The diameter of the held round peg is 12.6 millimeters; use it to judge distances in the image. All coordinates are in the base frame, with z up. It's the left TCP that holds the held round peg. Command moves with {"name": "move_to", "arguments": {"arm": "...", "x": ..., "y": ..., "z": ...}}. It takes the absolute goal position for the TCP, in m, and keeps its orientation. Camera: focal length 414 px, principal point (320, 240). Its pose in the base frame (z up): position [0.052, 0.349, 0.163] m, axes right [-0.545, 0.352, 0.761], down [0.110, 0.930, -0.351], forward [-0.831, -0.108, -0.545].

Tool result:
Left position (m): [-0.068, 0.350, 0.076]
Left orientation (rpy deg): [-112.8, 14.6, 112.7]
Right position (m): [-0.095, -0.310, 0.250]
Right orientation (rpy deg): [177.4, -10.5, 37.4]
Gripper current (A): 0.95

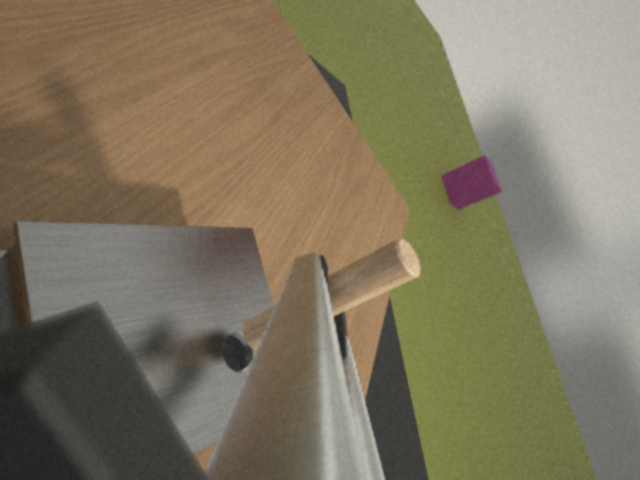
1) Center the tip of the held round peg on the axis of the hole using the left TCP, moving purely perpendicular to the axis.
{"name": "move_to", "arguments": {"arm": "left", "x": -0.067, "y": 0.354, "z": 0.076}}
